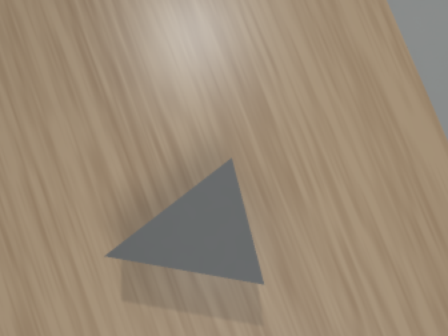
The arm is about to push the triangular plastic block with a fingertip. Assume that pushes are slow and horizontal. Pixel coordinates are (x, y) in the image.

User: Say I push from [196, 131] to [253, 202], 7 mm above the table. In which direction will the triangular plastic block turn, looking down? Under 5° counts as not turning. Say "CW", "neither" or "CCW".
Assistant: CW
